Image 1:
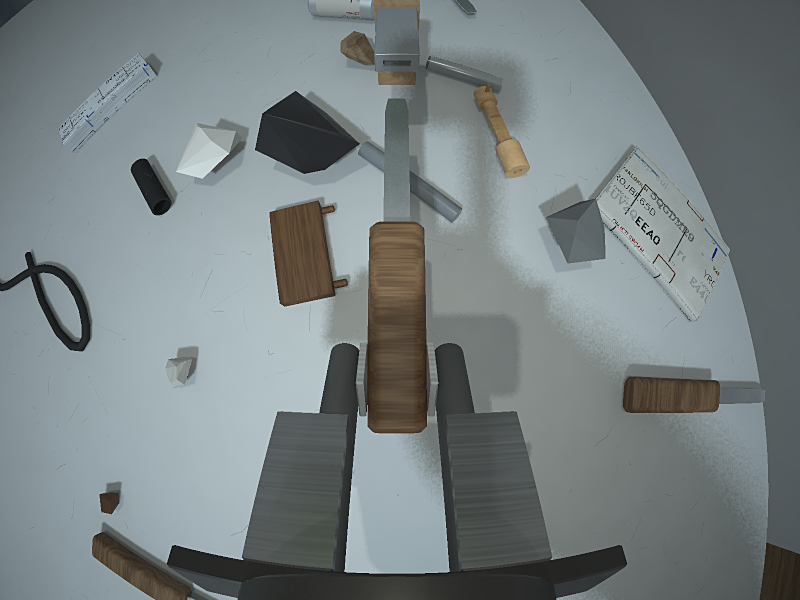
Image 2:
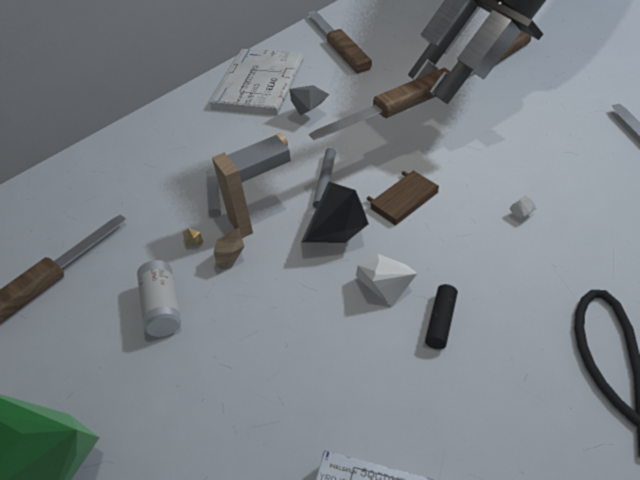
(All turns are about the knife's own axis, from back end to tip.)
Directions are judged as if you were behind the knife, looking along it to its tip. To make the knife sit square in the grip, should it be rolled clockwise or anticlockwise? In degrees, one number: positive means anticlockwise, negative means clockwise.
0
